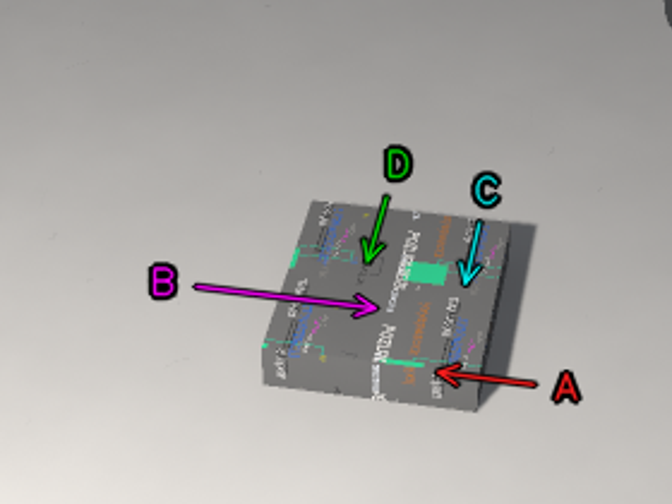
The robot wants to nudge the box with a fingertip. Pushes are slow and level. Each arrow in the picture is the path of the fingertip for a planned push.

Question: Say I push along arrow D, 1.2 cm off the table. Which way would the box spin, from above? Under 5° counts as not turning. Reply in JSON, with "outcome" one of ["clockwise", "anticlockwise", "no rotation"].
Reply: {"outcome": "anticlockwise"}
